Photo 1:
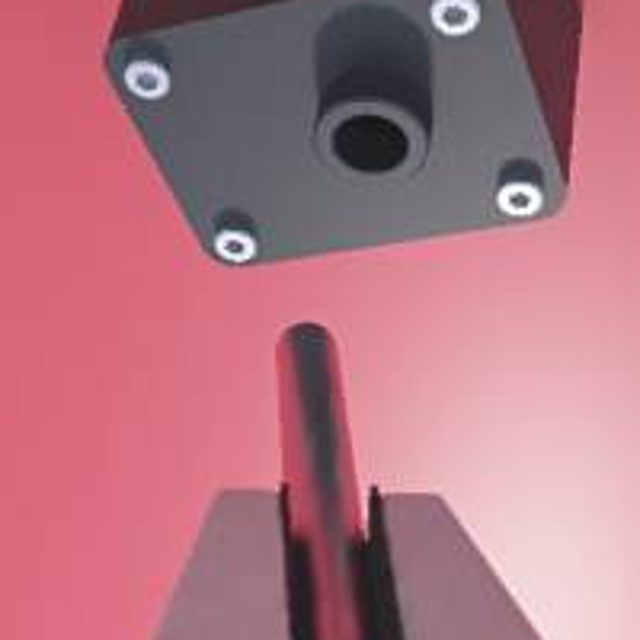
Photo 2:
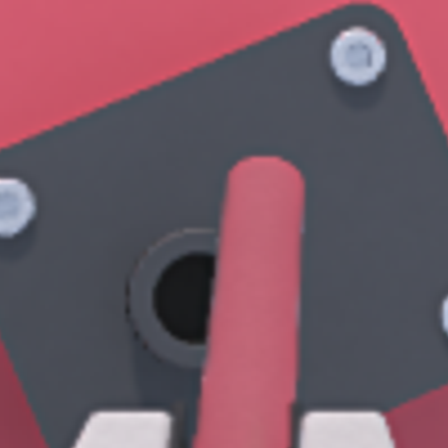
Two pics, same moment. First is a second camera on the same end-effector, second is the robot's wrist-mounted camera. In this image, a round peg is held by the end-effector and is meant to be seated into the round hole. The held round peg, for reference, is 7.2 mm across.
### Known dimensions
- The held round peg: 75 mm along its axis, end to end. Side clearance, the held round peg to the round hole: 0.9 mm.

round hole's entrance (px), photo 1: (370, 145)
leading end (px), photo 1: (306, 351)
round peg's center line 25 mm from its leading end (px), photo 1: (315, 440)
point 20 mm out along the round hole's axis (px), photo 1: (347, 267)
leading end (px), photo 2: (264, 192)
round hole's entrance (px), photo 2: (200, 299)
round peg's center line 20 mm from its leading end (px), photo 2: (255, 304)
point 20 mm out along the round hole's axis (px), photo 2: (220, 301)
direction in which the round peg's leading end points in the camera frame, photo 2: [0.00, -0.41, 0.91]
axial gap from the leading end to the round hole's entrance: 24.8 mm
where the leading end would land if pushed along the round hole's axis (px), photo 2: (234, 200)
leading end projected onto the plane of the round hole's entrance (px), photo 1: (336, 199)
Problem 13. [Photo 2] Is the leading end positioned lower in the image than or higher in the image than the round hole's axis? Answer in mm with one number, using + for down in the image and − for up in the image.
-9.7
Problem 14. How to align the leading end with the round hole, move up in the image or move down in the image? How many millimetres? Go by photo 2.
down, 9.7 mm
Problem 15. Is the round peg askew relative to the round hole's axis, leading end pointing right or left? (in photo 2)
right
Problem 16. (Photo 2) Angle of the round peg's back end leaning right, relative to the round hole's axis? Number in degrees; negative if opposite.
-7.9
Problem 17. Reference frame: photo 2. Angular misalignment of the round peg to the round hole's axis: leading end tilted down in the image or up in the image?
up
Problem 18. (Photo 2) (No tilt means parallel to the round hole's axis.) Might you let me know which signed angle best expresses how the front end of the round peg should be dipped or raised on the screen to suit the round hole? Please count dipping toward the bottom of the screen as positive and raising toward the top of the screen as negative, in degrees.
+28.7°
